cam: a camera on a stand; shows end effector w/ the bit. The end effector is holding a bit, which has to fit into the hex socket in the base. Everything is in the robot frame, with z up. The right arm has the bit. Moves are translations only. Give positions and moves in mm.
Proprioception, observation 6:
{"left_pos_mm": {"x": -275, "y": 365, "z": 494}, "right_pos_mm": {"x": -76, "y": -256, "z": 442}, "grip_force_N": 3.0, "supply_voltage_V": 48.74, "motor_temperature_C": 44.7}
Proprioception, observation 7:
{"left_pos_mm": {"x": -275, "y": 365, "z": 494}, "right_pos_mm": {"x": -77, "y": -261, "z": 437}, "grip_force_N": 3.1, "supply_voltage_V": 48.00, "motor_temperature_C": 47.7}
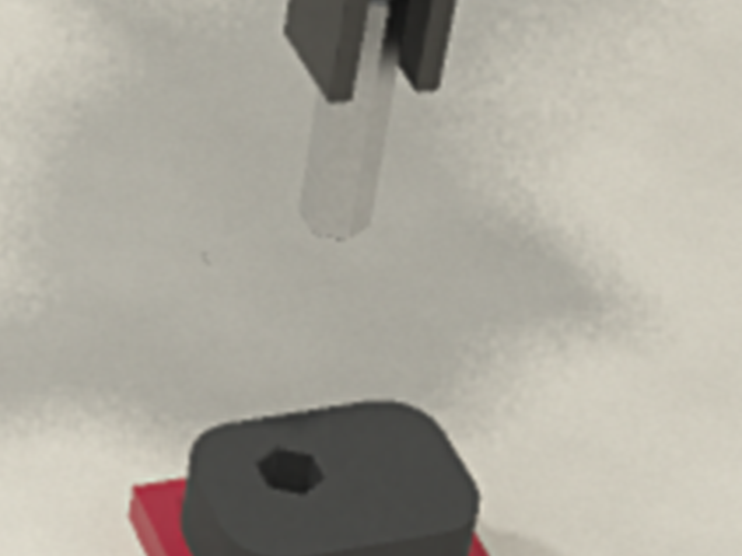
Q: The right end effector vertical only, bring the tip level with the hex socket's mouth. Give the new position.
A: {"x": -77, "y": -261, "z": 395}
